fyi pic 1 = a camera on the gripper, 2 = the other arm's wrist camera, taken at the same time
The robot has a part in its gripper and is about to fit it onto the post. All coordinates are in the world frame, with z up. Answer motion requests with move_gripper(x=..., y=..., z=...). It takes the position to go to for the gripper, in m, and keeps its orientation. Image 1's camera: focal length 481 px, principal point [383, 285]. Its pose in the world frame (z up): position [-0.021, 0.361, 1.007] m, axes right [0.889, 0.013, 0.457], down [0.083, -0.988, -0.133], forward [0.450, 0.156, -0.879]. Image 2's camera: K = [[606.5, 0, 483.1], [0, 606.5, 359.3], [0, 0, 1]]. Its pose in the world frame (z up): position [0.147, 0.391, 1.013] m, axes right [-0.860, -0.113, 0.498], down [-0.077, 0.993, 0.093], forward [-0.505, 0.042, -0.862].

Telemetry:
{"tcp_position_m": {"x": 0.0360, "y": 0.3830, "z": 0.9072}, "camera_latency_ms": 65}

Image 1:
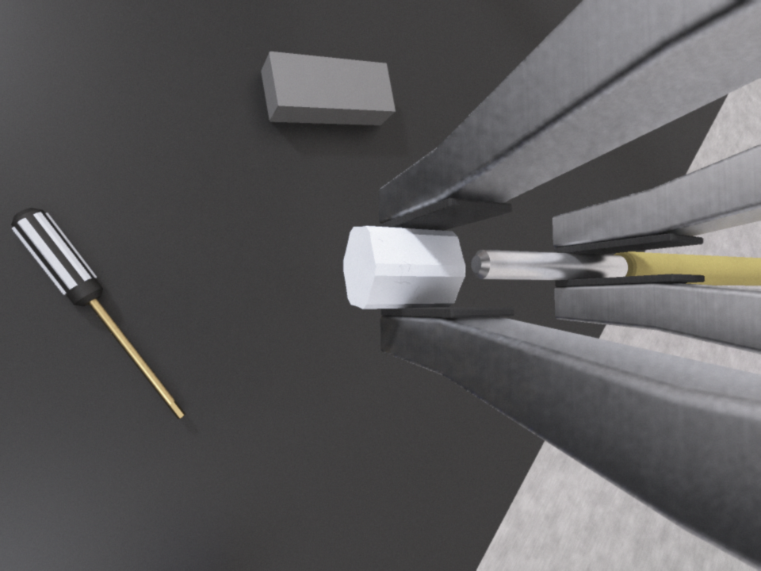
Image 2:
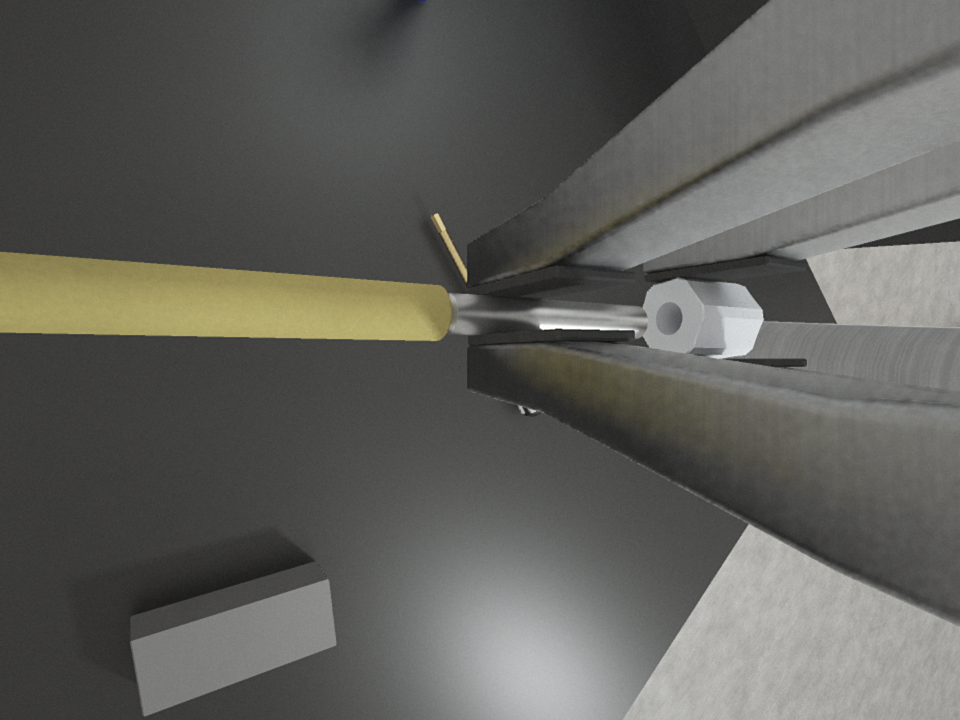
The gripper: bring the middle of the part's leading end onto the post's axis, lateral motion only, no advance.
move_gripper(x=0.0359, y=0.3842, z=0.9073)
